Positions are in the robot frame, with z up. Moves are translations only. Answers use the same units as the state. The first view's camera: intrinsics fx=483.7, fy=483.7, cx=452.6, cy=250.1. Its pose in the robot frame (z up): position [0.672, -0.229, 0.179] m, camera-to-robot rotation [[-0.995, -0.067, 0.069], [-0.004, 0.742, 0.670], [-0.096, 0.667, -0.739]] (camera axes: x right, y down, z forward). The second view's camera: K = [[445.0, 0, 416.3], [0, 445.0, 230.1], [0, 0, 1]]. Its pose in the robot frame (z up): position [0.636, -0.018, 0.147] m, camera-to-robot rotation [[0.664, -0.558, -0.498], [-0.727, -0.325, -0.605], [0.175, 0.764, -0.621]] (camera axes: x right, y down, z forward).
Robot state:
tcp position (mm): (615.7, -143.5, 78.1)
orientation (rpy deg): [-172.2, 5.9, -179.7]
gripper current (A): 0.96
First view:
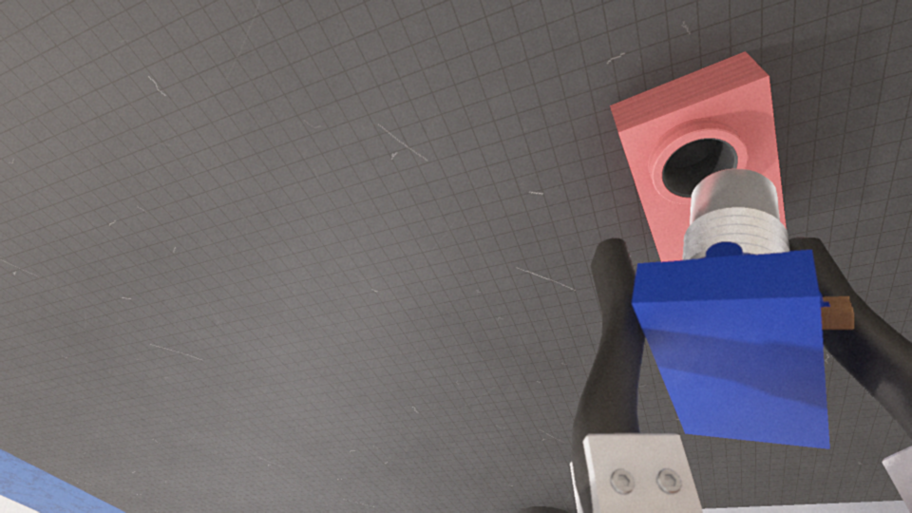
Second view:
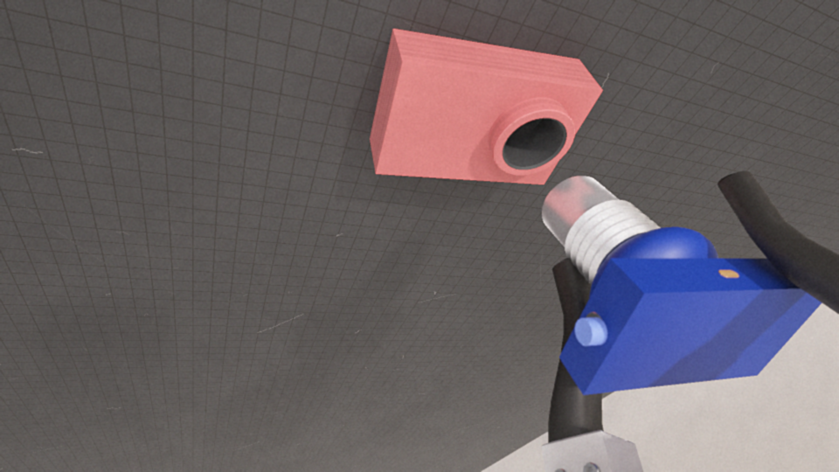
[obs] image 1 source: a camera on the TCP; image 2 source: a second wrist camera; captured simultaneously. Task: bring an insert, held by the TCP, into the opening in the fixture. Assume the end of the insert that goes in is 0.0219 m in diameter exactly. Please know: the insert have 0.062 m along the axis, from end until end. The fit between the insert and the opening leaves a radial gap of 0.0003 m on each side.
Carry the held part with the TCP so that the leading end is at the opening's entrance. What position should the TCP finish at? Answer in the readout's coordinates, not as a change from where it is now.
(616.1, -136.8, 52.5)
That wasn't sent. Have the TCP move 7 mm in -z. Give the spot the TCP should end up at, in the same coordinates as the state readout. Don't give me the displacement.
(615.7, -143.5, 71.1)
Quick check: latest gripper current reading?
0.96 A
